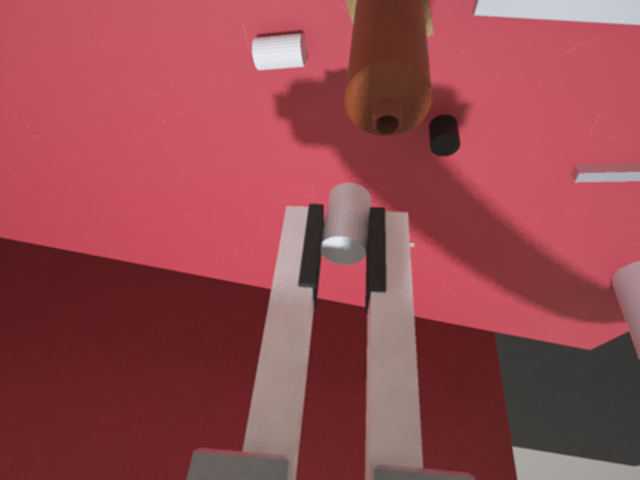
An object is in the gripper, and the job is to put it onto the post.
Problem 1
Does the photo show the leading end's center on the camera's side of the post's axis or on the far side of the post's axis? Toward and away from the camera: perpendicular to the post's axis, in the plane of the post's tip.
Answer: far side
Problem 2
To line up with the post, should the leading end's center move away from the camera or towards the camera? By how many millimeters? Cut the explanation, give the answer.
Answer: towards, 22 mm
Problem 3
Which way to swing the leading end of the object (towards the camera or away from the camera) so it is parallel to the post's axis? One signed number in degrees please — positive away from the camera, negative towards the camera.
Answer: -2
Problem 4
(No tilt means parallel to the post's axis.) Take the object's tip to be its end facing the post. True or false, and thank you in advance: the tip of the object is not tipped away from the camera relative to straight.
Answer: False
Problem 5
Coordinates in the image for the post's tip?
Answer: (387, 125)
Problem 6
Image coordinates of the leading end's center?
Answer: (350, 198)
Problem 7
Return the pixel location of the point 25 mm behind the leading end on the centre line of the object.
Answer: (342, 250)
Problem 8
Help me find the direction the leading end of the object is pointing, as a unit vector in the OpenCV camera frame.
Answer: [0.14, -0.77, 0.62]
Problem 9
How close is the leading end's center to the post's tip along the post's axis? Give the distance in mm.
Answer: 16 mm
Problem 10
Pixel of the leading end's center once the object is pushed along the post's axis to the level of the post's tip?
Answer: (352, 168)
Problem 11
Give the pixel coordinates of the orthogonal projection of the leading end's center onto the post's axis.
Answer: (386, 155)
